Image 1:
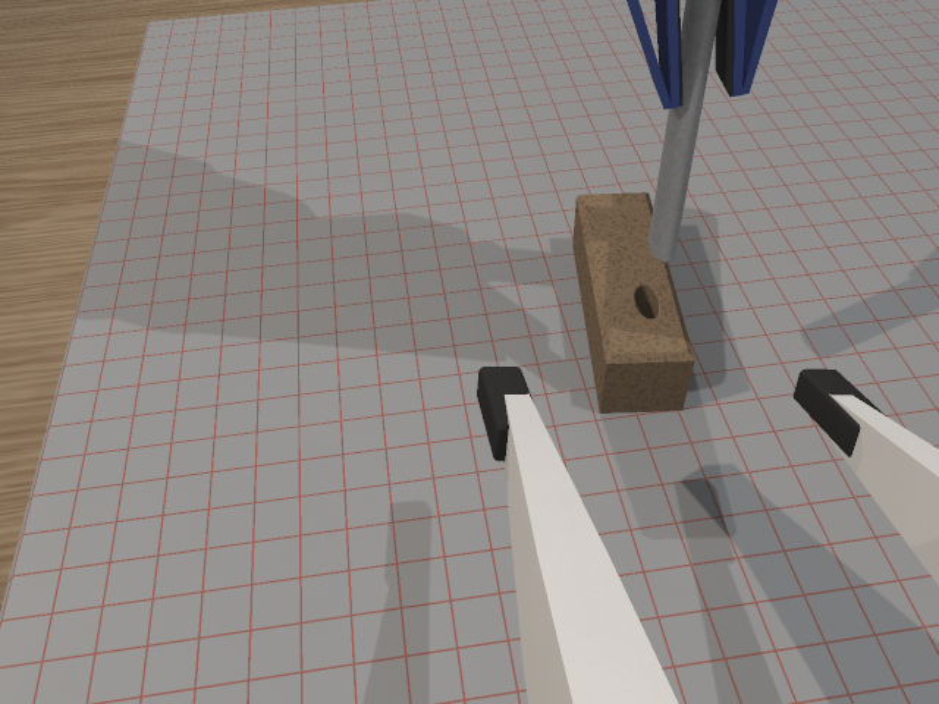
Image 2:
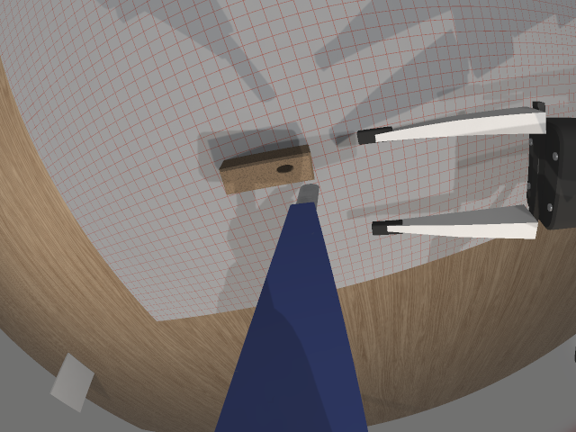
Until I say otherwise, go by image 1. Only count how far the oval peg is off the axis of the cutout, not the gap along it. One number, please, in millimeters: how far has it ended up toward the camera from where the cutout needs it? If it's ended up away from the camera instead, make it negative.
+15.7 mm

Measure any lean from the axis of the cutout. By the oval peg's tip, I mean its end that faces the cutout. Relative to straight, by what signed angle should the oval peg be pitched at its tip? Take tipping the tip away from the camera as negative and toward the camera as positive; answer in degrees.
-10°
